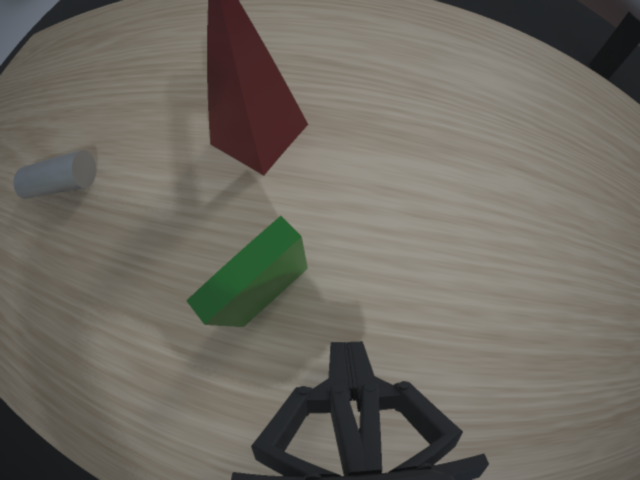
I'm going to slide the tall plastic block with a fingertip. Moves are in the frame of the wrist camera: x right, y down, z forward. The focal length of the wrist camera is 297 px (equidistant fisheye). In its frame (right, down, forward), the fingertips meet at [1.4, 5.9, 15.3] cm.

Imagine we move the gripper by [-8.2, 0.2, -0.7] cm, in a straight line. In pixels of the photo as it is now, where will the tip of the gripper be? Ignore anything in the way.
[197, 350]

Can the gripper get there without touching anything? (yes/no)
yes

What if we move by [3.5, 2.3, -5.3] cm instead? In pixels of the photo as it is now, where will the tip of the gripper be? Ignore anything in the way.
[437, 434]

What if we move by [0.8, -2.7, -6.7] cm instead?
[391, 342]

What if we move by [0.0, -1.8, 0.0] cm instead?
[347, 317]
